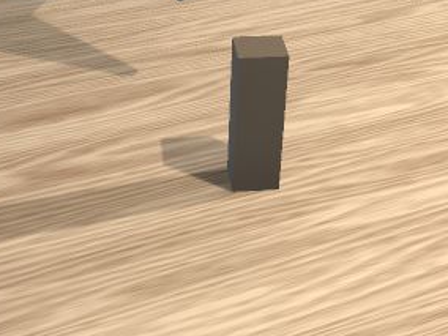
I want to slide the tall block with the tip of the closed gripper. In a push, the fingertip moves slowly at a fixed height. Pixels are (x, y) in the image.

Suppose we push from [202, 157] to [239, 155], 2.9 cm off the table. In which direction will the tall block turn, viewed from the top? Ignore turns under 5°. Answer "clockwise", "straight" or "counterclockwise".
counterclockwise
